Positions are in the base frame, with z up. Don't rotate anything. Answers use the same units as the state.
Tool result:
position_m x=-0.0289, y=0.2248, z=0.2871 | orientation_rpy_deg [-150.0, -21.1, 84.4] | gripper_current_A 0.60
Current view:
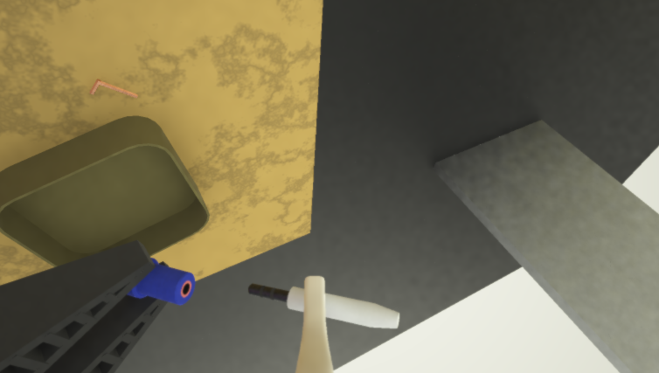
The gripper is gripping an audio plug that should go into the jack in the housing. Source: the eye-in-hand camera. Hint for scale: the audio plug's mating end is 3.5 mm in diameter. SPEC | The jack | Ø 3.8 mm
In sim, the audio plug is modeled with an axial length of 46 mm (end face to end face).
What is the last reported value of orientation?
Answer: [-150.0, -21.1, 84.4]
